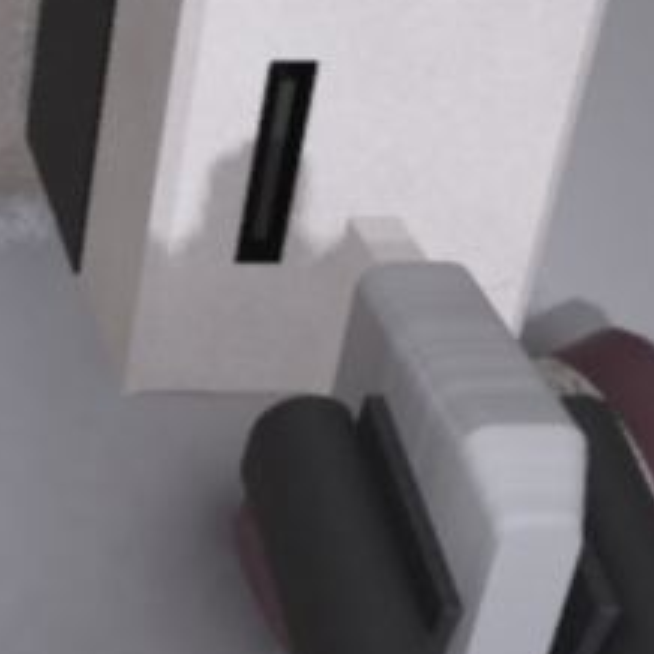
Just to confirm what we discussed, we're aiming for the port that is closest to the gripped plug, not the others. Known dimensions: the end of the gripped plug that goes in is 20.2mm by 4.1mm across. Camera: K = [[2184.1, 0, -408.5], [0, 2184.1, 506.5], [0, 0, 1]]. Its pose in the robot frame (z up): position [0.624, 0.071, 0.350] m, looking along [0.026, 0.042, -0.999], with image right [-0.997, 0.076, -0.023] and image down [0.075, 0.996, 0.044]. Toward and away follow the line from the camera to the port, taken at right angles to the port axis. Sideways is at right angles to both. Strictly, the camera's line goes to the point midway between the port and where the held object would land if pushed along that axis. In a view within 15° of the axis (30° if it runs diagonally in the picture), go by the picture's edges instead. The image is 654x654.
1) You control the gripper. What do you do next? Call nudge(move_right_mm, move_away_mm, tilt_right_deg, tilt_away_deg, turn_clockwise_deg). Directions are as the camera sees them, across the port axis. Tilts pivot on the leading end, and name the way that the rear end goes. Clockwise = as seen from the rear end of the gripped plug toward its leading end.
nudge(1.2, -0.3, 0, -2, 0)

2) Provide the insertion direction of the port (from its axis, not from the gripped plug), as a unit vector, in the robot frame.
[-0.05, -0.50, -0.86]

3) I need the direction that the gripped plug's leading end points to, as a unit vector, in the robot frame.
[-0.02, -0.53, -0.85]

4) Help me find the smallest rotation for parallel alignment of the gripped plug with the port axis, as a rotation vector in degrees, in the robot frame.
[2, 1, -1]

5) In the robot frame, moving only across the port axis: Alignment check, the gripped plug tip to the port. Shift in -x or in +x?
-x

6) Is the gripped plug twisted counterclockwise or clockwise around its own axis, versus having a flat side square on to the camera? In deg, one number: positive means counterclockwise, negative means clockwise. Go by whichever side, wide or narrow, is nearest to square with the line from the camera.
-35.0
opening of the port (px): x=275, y=164
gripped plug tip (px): x=348, y=323
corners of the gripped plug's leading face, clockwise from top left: x=347, y=213, x=398, y=213, x=349, y=426, x=301, y=426
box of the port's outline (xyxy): [233, 59, 319, 264]
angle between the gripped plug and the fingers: 11.3°
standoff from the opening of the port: 30.0 mm
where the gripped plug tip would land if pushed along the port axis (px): x=264, y=174
